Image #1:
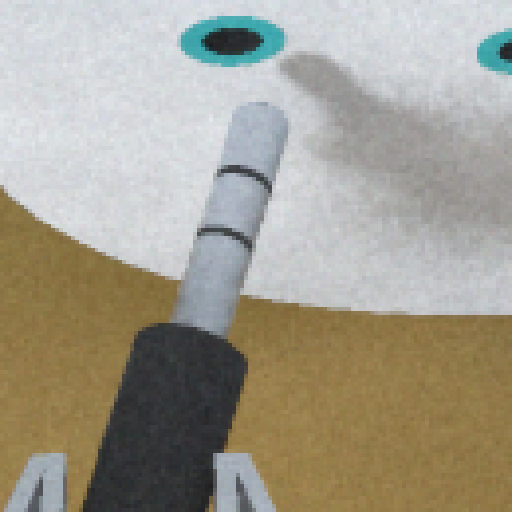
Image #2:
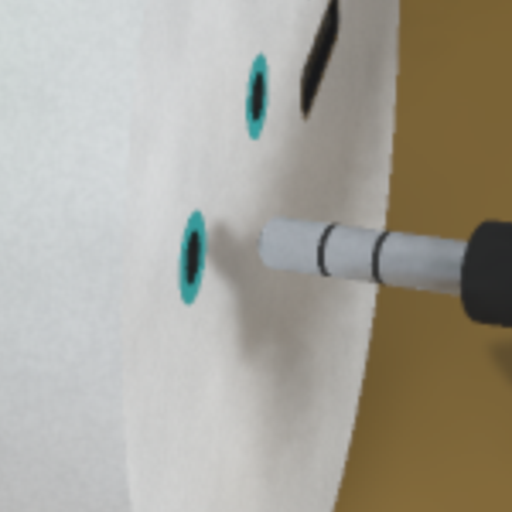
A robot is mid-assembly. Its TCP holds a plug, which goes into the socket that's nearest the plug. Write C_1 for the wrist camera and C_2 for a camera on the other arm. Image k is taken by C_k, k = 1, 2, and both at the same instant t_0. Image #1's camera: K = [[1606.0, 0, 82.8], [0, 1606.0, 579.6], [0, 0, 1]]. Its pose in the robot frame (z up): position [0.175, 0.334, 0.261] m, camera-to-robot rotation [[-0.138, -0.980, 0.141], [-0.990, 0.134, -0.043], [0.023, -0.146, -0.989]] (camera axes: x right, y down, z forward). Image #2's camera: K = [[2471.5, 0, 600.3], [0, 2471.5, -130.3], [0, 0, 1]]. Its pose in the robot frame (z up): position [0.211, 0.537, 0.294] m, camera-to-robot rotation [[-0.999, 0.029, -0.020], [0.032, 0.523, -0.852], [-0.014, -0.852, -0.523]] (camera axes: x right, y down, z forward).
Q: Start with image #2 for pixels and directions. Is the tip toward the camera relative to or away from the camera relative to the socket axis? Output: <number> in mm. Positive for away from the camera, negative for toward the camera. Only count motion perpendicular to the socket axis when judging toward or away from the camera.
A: 2.2
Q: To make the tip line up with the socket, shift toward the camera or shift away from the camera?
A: Toward
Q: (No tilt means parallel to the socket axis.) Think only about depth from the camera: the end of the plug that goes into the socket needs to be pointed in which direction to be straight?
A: Toward the camera
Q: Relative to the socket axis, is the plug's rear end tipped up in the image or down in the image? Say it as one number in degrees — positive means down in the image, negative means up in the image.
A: 3
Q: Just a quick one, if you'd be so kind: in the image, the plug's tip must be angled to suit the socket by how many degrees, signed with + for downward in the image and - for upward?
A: +3°
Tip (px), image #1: (263, 114)
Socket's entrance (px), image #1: (232, 41)
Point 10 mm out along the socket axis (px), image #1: (231, 127)
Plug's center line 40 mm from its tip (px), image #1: (165, 440)
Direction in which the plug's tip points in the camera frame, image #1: [0.28, -0.91, 0.30]
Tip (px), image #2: (267, 241)
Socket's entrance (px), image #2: (192, 257)
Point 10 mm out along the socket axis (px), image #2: (272, 263)
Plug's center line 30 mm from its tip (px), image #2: (484, 271)
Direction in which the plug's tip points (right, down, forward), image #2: [-0.91, -0.05, 0.42]
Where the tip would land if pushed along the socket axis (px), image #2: (199, 236)
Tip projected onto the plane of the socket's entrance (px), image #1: (263, 39)
